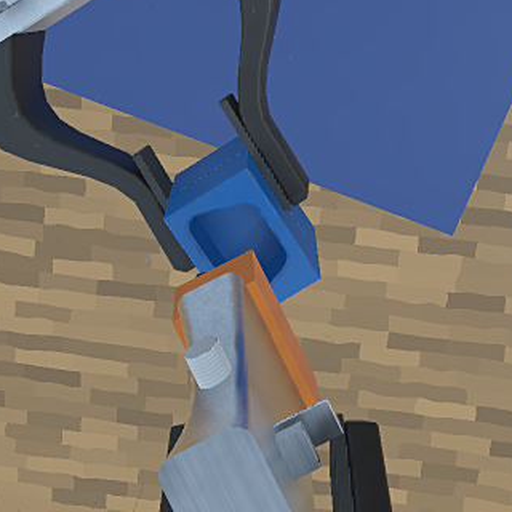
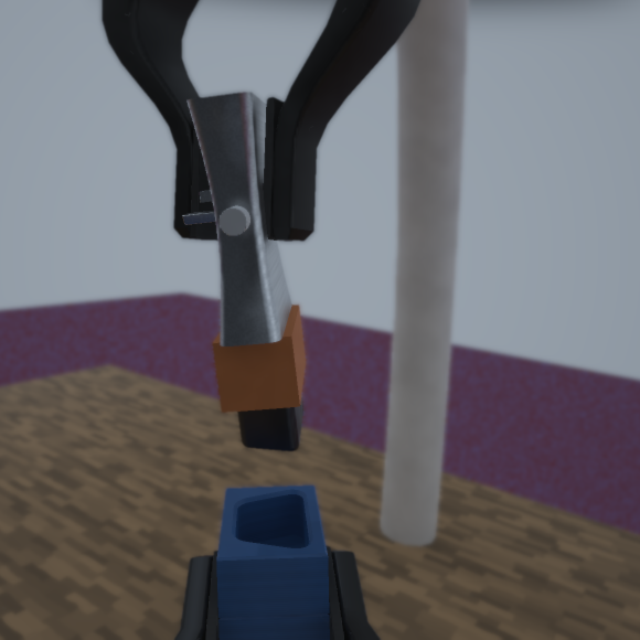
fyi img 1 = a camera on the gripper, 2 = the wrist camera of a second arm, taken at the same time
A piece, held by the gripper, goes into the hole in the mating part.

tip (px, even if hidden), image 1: [244, 307]
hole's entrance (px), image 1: [242, 250]
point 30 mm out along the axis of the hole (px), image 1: [237, 333]
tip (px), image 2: [273, 432]
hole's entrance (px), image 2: [271, 517]
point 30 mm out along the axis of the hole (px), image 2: [266, 368]
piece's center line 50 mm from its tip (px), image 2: [242, 183]
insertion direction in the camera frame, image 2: [0.03, 1.00, 0.08]
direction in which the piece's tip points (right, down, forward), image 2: [0.12, 0.98, 0.13]
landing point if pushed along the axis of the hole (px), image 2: [275, 509]
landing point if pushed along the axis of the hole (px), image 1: [246, 264]
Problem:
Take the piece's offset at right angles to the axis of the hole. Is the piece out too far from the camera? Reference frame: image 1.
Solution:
Yes
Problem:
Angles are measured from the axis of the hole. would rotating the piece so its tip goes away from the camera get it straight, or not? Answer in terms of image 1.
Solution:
no
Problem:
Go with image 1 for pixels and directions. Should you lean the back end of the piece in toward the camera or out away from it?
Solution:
away
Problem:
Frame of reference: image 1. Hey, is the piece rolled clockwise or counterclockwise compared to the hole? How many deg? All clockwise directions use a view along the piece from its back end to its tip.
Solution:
clockwise, 7°
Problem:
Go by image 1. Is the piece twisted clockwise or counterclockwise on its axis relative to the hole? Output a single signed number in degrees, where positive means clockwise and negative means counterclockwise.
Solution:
7
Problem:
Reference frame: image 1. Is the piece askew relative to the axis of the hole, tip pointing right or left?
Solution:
left
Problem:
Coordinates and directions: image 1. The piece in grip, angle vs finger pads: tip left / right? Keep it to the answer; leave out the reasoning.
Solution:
left
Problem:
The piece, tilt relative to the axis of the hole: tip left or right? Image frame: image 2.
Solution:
right
